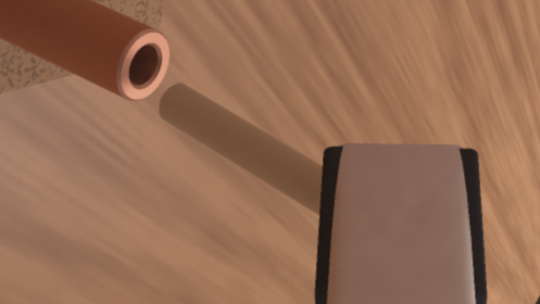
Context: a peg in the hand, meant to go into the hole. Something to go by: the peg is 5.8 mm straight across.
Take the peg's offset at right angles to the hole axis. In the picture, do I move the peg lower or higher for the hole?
Move it higher in the picture.
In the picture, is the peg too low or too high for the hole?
It's too low in the picture.
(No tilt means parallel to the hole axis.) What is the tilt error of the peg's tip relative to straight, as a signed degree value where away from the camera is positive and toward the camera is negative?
+2.5°
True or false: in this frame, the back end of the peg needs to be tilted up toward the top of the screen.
True
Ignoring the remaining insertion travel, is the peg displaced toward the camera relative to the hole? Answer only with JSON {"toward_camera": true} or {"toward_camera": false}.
{"toward_camera": false}
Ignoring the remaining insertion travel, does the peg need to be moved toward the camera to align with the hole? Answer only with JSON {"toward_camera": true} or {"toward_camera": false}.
{"toward_camera": true}
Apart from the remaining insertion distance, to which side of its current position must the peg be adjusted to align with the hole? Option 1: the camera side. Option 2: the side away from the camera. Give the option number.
1
